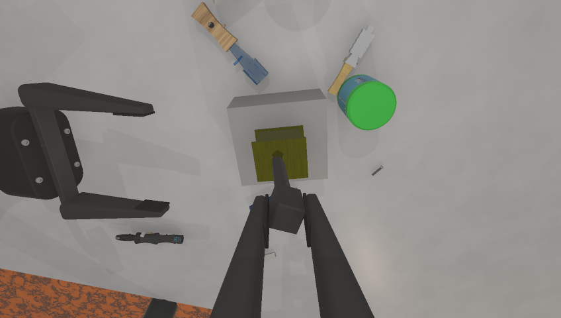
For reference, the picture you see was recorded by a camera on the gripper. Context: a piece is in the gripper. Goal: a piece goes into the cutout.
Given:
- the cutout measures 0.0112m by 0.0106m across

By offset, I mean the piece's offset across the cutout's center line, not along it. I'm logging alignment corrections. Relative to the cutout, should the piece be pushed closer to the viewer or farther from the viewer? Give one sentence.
It should be pushed farther from the viewer.
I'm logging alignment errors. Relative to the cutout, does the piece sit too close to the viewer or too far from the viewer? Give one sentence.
It sits too close to the viewer.
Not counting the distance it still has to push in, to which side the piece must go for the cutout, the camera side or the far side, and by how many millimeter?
To the far side, 2.6 mm.
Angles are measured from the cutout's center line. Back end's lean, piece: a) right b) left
a
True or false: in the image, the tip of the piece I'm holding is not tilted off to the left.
False
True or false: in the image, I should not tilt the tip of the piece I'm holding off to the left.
True
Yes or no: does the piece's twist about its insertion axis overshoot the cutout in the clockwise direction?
Yes
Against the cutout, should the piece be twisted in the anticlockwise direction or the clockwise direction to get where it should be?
anticlockwise
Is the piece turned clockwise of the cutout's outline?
Yes.
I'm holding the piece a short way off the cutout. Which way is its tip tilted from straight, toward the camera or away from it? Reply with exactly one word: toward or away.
away
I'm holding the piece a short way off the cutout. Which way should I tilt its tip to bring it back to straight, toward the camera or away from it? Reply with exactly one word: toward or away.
toward
